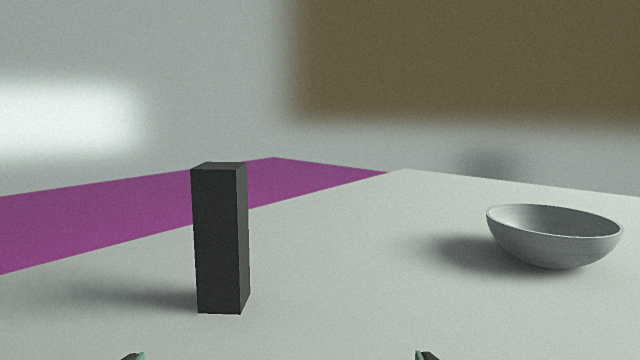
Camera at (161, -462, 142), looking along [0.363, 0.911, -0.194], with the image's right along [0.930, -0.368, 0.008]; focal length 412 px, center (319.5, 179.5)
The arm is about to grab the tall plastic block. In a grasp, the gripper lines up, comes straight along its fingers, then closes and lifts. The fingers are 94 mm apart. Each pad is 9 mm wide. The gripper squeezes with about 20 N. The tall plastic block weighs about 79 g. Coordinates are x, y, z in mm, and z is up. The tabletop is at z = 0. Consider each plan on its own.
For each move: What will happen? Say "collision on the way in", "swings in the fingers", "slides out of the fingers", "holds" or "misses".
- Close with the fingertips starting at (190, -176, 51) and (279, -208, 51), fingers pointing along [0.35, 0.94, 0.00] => collision on the way in
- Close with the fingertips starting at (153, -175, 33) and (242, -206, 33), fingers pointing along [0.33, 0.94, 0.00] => holds
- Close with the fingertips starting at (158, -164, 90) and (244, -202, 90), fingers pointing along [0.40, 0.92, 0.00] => holds
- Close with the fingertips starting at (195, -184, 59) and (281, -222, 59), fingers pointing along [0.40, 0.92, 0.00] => collision on the way in
